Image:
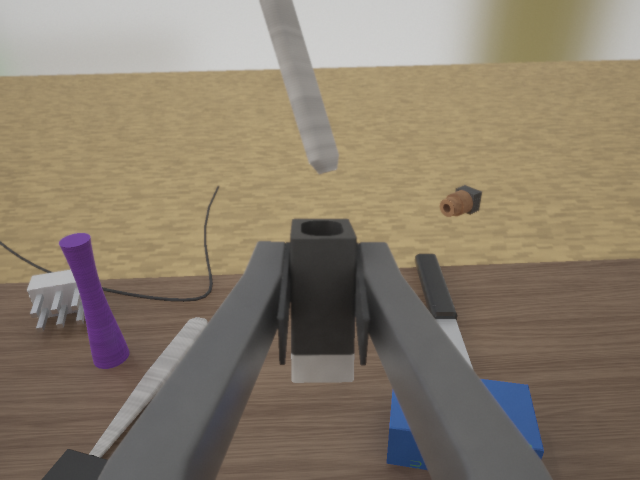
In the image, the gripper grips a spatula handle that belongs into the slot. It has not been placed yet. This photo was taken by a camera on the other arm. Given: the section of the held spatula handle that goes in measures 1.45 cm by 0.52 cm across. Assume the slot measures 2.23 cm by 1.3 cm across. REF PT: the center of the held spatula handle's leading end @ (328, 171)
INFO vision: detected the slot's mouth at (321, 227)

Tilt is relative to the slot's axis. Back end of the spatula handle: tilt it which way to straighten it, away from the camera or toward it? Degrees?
Toward the camera, 7°
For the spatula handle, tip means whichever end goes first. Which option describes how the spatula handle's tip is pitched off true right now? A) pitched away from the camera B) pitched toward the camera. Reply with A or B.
B
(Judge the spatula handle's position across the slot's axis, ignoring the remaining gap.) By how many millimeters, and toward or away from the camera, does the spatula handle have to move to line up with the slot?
5 mm away from the camera.
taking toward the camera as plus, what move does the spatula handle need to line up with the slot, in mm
-5 mm
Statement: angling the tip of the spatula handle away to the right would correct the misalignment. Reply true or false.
false
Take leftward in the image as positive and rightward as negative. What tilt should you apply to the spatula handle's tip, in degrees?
17°
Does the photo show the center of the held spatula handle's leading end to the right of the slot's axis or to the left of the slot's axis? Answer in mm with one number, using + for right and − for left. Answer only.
+2
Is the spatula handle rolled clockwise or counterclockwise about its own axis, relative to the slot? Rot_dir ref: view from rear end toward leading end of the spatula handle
Clockwise
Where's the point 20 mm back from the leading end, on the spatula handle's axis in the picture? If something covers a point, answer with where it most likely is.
(307, 104)
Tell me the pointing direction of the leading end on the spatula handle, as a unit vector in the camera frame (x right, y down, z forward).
[0.30, 0.95, 0.11]
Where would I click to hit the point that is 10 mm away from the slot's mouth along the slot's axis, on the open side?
(322, 195)
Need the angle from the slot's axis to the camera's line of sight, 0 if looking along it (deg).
77
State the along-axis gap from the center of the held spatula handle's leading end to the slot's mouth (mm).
18
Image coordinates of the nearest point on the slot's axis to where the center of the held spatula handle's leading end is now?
(322, 170)
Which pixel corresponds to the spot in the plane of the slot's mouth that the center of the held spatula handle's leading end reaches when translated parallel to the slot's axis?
(327, 231)
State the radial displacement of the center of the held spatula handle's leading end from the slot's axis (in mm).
6
